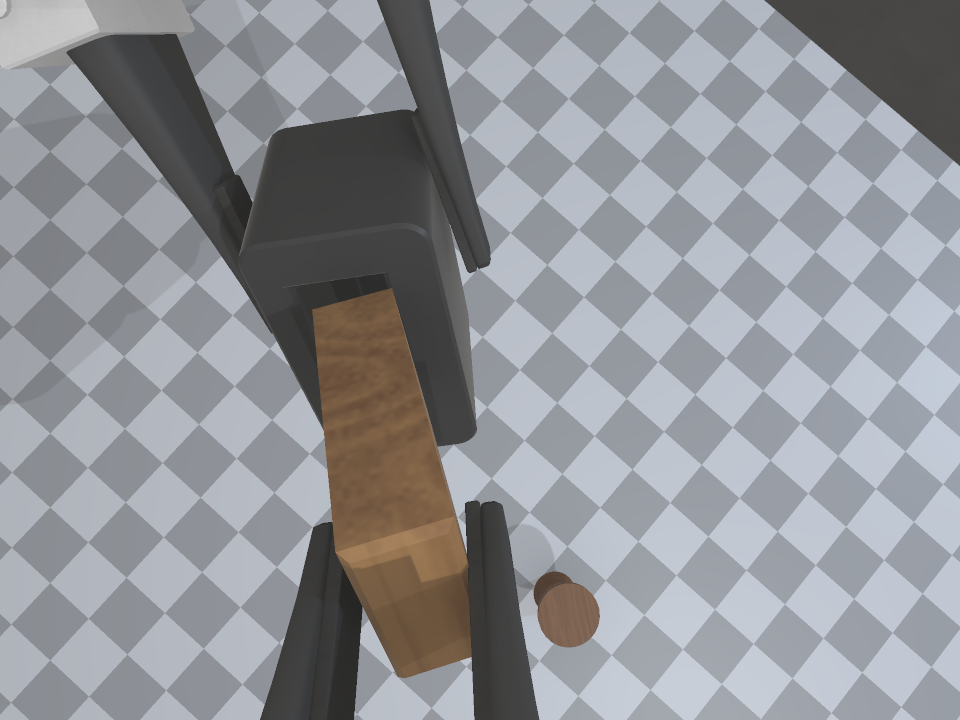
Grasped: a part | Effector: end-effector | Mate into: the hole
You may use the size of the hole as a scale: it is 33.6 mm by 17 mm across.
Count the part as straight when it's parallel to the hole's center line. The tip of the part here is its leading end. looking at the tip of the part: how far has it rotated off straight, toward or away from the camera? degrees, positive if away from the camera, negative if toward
+12°
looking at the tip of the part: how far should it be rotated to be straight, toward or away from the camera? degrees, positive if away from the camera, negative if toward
-12°
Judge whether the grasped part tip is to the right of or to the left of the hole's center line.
Right
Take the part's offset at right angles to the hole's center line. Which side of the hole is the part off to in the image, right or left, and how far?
Right, 2.8 mm
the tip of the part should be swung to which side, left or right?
right
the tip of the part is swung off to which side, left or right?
left
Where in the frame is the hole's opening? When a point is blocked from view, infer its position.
(360, 348)
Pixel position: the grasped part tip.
(374, 361)
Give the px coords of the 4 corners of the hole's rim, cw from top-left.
(286, 291), (382, 277), (421, 396), (341, 407)
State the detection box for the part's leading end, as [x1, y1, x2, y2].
[320, 291, 420, 422]
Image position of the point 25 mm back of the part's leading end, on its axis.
(392, 454)
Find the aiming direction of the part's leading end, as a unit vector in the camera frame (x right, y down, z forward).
[-0.24, -0.60, 0.77]
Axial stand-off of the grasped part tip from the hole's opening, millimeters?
3.5 mm
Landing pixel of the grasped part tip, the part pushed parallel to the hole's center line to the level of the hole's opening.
(374, 348)
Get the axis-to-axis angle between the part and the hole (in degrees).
15
